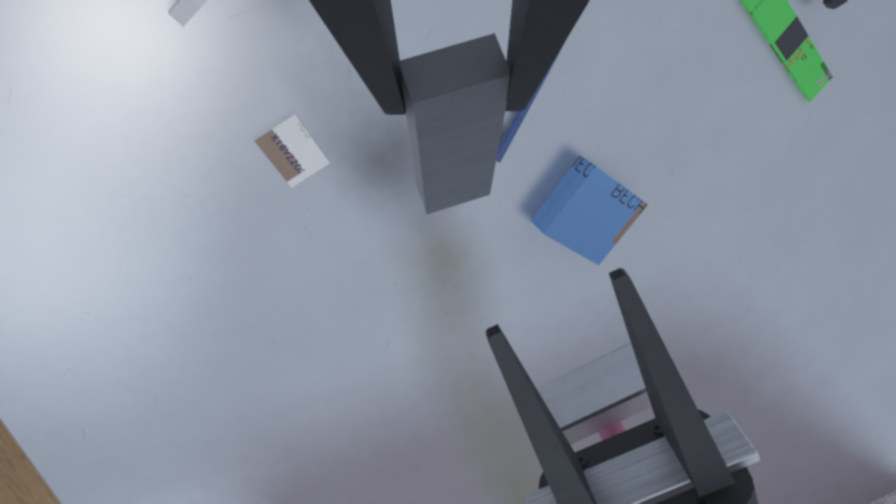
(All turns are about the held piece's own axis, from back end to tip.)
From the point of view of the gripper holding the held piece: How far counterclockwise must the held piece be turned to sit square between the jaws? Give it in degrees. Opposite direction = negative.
-17

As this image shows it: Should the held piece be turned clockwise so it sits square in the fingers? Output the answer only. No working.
yes
